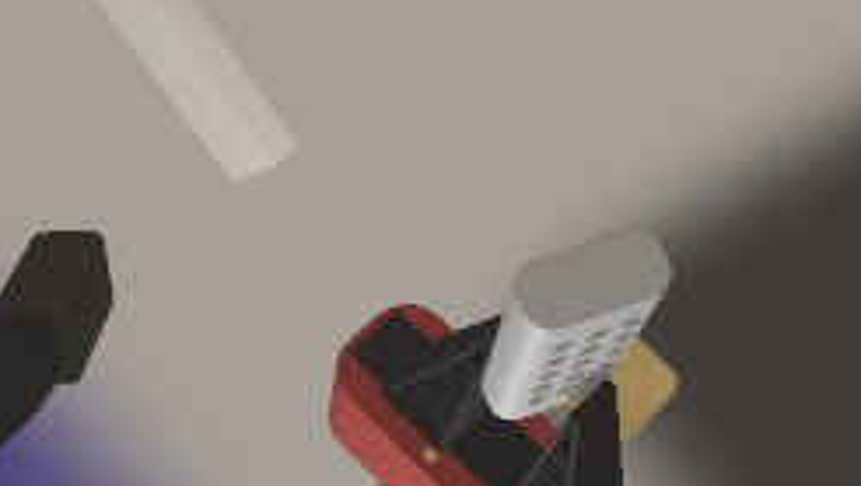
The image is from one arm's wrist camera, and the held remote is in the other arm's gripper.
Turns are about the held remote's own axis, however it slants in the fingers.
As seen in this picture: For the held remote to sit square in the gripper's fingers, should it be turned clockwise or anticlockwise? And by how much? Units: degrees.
24° anticlockwise
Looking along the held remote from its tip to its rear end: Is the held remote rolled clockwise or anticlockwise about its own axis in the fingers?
Clockwise
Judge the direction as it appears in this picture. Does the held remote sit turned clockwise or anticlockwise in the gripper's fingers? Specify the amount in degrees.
24° clockwise
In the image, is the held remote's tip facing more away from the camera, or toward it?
Toward
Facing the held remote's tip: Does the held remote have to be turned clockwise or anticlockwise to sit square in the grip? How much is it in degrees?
24° anticlockwise
